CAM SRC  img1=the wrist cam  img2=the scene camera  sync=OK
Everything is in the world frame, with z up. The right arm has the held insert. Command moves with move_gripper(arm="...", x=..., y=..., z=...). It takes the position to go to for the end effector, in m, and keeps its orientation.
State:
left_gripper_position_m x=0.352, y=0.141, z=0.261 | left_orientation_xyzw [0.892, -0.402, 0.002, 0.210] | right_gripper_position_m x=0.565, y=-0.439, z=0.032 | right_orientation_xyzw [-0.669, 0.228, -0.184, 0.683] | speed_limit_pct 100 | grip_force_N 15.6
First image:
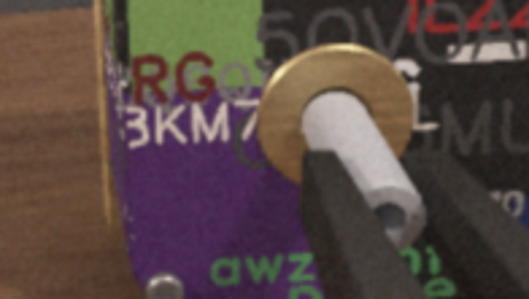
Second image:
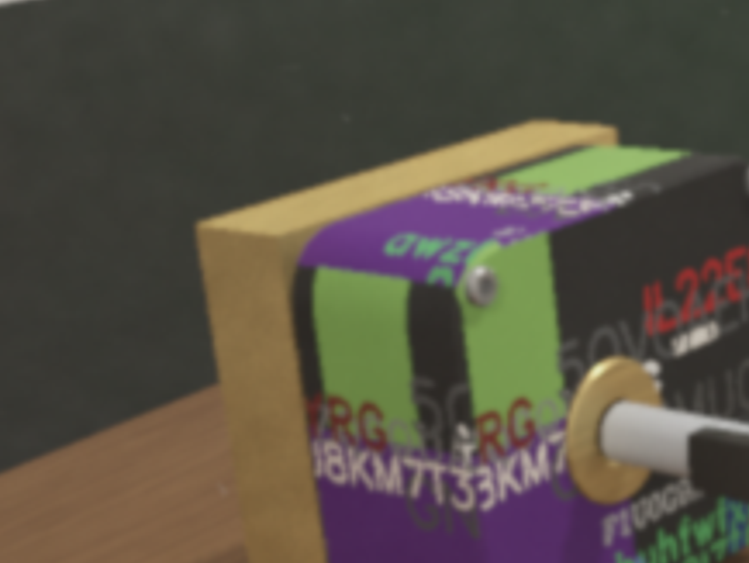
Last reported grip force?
15.6 N
